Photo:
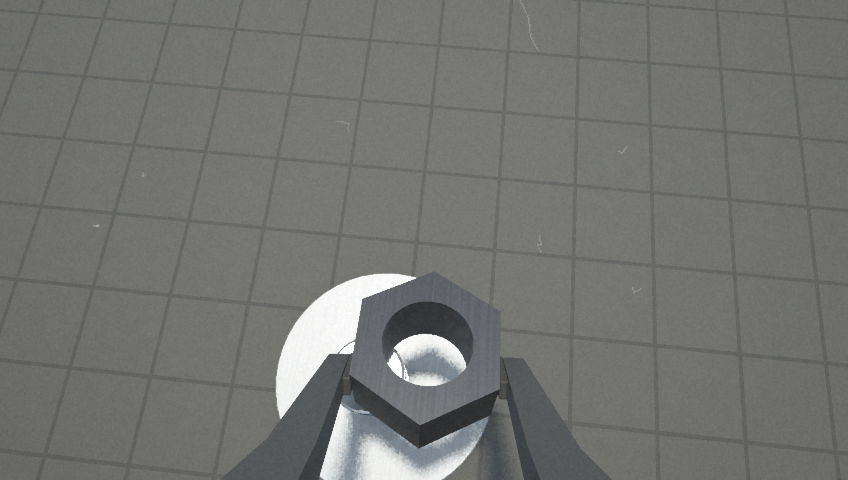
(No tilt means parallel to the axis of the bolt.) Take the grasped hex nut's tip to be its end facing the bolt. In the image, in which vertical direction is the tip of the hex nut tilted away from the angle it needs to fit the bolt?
Down

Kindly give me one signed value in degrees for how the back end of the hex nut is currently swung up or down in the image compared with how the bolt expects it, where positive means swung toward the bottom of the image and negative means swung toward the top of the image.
-18°

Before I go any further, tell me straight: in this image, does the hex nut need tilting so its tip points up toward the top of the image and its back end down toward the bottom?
Yes

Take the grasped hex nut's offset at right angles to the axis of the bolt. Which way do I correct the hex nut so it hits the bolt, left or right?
left

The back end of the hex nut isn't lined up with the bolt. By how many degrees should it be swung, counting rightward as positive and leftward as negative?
-2°

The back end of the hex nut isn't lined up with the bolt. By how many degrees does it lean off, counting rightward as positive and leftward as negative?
+2°
